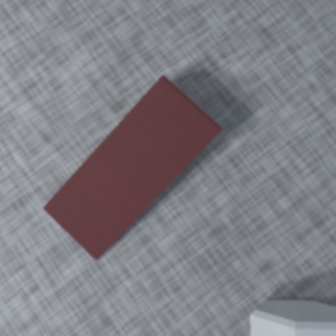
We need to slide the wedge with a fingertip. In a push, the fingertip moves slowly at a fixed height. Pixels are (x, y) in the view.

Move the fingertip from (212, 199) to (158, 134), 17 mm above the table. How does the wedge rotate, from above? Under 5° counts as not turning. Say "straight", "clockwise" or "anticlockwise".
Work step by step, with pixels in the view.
In the view, it goes mostly up.
The center of mass is at (145, 152).
The push's line passes right of the center of mass.
Pushing up, right of the center of mass, turns it counterclockwise.
Answer: anticlockwise
